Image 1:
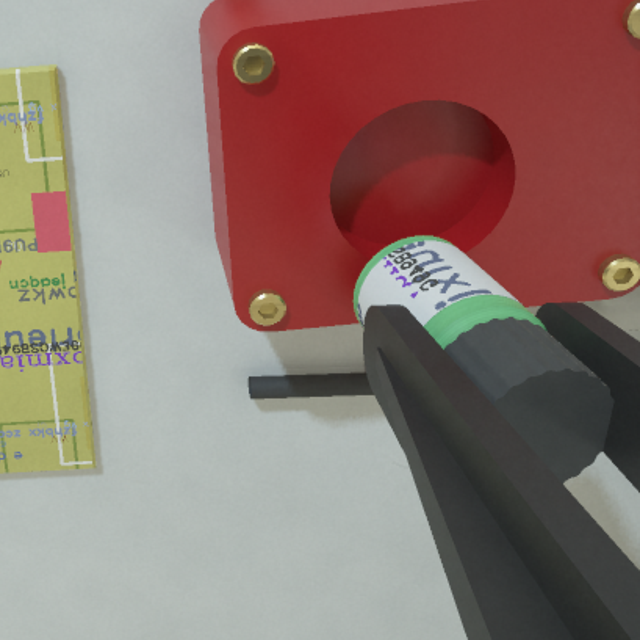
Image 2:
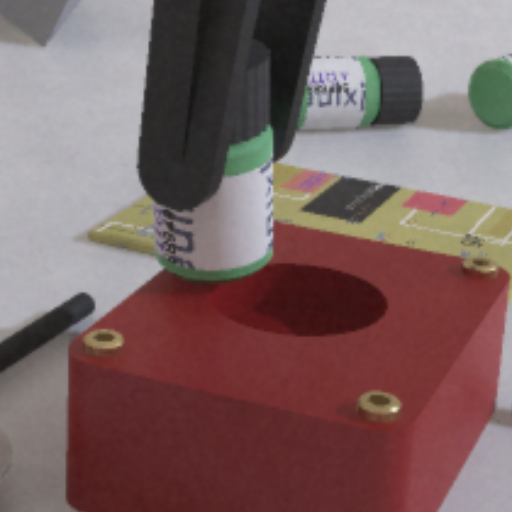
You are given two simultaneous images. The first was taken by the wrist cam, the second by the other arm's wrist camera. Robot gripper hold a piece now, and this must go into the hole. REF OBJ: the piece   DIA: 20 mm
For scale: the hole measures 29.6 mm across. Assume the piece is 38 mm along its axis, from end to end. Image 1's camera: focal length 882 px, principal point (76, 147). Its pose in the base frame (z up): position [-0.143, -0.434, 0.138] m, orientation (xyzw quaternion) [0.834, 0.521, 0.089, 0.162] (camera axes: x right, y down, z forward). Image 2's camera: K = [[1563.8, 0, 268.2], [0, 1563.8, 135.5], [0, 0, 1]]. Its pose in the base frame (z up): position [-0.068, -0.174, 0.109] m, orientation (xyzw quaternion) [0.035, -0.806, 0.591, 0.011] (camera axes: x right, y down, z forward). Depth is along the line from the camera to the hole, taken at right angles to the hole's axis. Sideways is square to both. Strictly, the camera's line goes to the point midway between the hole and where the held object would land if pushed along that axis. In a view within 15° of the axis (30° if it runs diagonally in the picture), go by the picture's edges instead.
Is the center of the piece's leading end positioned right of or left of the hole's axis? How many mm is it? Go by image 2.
14.3 mm left

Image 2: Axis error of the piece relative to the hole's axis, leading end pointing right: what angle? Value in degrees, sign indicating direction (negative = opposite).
3

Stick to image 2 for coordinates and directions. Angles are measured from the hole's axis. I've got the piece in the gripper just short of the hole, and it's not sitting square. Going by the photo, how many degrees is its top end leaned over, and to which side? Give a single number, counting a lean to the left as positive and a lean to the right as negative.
3°

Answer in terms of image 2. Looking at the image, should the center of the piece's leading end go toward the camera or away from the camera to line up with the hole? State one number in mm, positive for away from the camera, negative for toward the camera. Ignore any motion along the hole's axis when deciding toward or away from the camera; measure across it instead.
-8.7

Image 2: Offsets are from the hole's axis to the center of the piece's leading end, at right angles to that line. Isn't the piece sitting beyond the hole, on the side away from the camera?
Yes

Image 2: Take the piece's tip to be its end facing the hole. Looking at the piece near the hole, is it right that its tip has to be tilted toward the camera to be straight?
Yes

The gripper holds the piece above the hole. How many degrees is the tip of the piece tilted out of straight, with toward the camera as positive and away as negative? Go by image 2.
-7°
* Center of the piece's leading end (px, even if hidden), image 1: (406, 284)
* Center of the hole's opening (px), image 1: (422, 187)
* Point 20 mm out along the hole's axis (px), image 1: (471, 244)
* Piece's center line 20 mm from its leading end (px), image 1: (470, 353)
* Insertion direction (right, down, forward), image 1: [0.02, -0.36, 0.93]
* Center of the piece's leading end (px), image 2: (214, 260)
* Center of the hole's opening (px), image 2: (297, 298)
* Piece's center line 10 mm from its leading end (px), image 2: (213, 208)
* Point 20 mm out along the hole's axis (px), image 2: (305, 183)
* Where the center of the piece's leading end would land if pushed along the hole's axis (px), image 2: (213, 272)
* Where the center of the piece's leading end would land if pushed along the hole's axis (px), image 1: (401, 278)

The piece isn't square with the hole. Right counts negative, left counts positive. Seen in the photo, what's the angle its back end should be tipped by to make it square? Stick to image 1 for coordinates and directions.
7°

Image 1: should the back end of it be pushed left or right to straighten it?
left
